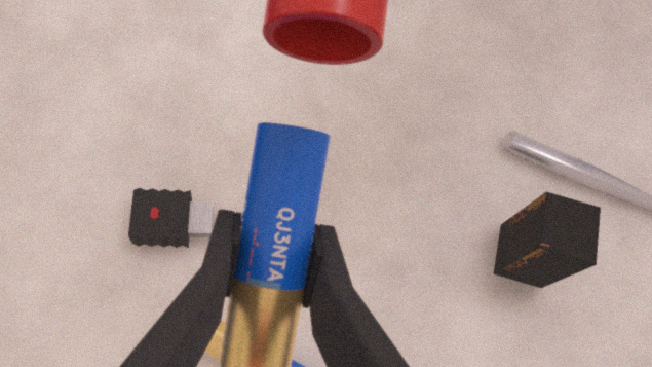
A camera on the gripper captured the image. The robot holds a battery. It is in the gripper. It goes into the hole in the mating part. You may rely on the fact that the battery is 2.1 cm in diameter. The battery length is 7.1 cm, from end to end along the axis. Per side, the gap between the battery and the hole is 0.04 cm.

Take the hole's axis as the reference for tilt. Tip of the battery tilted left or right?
Right
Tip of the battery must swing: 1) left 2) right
1
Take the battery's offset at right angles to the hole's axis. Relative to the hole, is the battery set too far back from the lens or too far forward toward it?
Too far back from the lens, 36.6 mm.
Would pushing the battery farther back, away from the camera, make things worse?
Yes
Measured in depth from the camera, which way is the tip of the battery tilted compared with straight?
Toward the camera
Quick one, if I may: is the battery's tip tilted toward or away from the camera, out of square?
Toward
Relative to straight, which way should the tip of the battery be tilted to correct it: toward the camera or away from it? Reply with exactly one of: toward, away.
away
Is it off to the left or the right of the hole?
left
